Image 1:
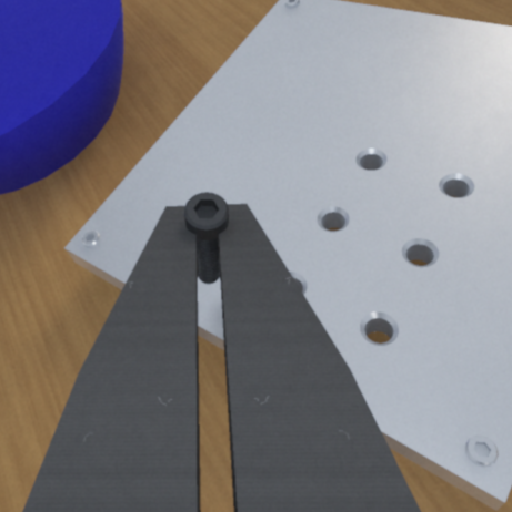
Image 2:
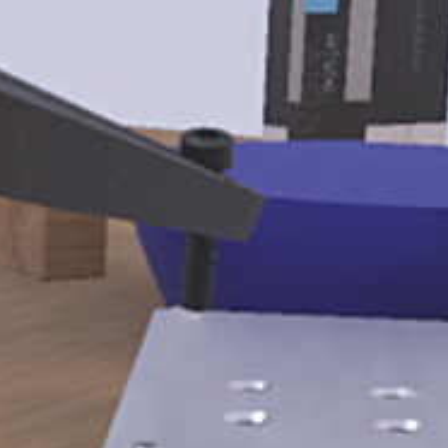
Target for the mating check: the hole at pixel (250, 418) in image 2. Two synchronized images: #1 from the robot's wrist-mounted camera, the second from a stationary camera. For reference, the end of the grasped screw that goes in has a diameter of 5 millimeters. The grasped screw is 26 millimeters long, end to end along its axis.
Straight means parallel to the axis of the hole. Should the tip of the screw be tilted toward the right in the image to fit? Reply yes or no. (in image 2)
yes
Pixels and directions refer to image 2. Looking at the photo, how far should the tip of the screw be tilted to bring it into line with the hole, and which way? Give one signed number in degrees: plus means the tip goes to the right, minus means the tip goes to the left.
2°
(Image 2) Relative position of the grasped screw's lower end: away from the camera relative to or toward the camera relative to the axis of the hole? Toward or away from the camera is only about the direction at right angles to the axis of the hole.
away
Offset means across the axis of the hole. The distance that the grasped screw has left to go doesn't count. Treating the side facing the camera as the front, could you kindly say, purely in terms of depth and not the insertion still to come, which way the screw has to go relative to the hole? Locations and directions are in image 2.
Toward the front
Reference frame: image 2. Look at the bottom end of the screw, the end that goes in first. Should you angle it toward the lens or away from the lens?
toward
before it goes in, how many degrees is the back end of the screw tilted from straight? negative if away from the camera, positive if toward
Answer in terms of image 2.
+12°
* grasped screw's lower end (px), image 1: (208, 274)
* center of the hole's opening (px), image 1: (379, 328)
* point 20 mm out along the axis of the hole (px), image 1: (381, 278)
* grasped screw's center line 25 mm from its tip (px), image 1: (206, 213)
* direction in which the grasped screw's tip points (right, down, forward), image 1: [0.07, 0.54, 0.84]
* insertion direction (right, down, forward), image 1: [0.26, 0.60, 0.75]
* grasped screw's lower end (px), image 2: (195, 306)
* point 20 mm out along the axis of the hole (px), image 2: (257, 269)
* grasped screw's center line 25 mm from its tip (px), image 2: (206, 144)
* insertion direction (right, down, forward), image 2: [-0.02, 0.96, 0.27]
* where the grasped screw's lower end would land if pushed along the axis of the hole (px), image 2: (193, 364)
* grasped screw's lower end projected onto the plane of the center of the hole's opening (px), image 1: (216, 293)
